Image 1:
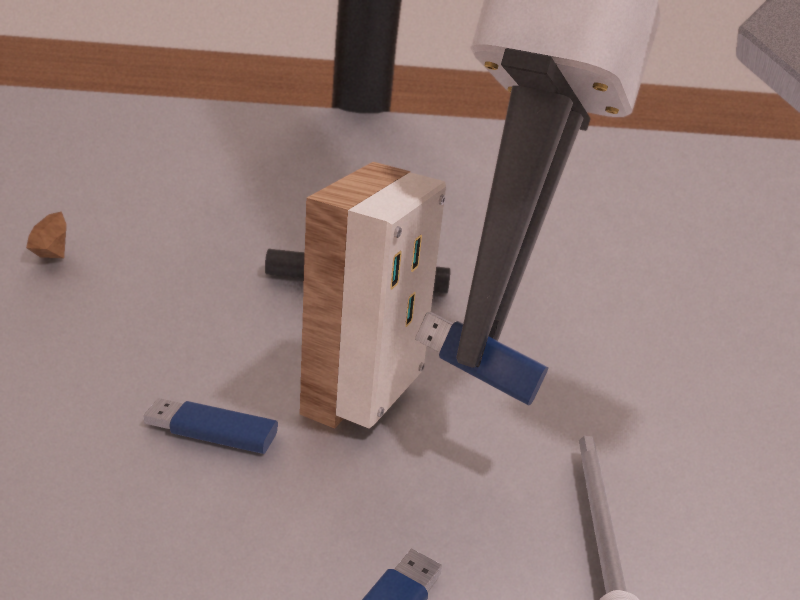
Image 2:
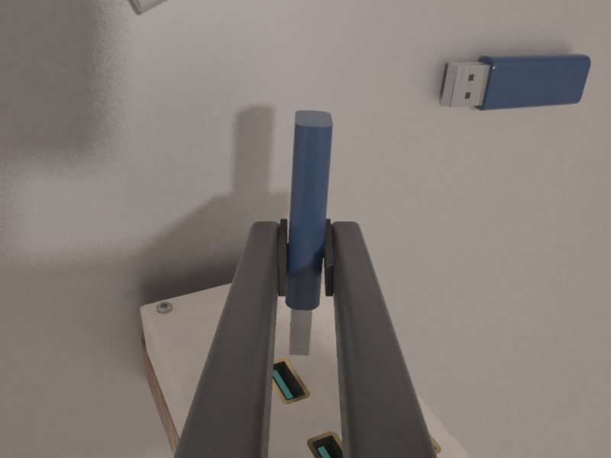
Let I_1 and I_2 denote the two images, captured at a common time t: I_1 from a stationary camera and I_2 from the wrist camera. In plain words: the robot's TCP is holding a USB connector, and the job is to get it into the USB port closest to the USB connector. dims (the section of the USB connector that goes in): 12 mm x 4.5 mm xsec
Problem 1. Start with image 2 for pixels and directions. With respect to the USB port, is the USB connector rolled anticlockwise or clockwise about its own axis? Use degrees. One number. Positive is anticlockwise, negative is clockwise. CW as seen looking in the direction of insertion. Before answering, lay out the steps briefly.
Across its tip, its midline runs from (289, 340) to (309, 341)
Matched to the USB port, that would run from (290, 343) to (308, 339)
So it's rolled about 25° clockwise
So: -25

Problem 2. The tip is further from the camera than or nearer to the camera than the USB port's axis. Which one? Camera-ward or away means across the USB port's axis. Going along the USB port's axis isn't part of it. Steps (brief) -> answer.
Image 2: tip at (299, 341), USB port at (285, 380)
Image 1: tip at (422, 325), USB port at (410, 309)
Let g be the gap along the axis, d the offset away from image 2's camera, and s the offset to the right in image 2
s ≈ 3.3 mm
In image 2 it looks 8.5 mm out along the axis: 0.73 g + 0.68 d - 0.01 s = 8.5
In image 1 it looks 4.5 mm across the axis (down is positive): 0.99 d + 0.15 s = 4.5
Solving: g = 7.9 mm, d = 4.0 mm
So: further

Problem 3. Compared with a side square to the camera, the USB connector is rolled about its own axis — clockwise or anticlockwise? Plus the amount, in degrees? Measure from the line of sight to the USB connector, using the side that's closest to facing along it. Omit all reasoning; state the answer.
anticlockwise, 2°

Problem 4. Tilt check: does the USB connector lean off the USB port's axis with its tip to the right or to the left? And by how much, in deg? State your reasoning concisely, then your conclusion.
Tip at (299, 341)
50 mm back along its center line: (313, 122)
If it were straight, that would be at (297, 133)
The difference has a component of 16.2 px to the right
At about 5.18 px/mm, that's 16.2 / 5.18 = 3.1 mm
Its rear end leans asin(3.1 / 50) = 4° that way, so its tip points to the left
So: left, 4°

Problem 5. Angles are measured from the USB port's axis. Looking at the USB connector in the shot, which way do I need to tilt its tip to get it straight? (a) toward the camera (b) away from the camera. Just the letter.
b

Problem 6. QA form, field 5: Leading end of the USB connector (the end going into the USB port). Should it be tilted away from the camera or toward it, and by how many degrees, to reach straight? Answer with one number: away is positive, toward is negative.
8°

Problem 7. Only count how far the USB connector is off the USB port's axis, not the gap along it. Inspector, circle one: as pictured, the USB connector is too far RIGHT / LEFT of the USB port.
Right
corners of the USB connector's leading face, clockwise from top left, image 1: (426, 311), (430, 311), (418, 339), (414, 339)
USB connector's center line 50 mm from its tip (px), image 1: (535, 385)
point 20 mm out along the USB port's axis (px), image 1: (456, 324)
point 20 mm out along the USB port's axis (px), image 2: (283, 309)
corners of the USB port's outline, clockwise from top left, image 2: (265, 366), (284, 360), (306, 394), (286, 401)
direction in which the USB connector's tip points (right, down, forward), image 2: [-0.06, 0.93, 0.36]
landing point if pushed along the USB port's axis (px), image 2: (299, 367)
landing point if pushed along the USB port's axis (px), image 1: (404, 319)
